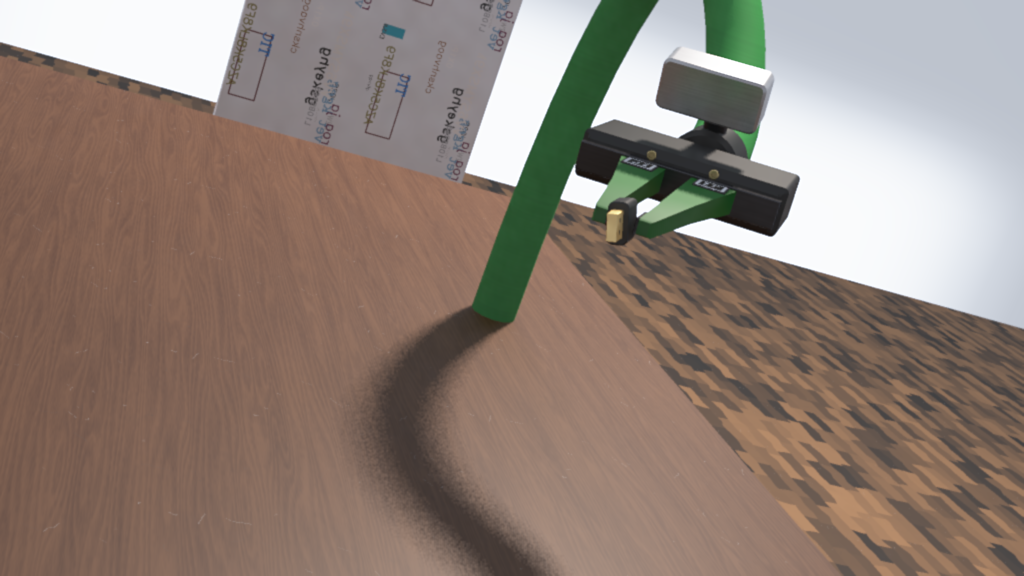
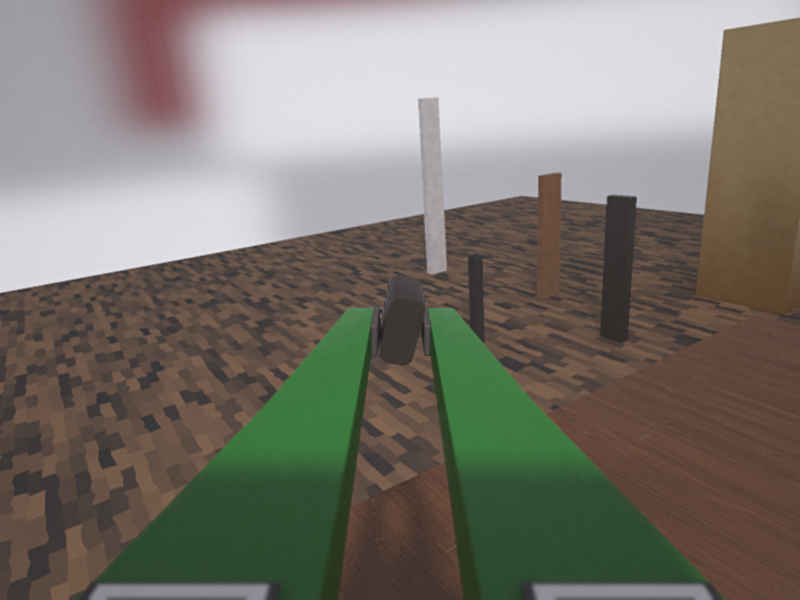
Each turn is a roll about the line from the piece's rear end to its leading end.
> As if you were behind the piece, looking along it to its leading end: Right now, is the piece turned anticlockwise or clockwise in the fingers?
Clockwise

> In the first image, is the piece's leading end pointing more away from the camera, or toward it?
Toward

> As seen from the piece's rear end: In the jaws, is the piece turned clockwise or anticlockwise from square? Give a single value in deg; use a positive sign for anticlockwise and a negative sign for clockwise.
-13

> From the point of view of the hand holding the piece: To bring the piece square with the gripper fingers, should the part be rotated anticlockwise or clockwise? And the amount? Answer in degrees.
13 degrees anticlockwise

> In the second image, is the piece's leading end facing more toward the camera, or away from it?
Away

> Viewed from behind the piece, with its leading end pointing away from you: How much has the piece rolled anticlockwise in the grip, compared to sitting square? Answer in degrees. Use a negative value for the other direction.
-13
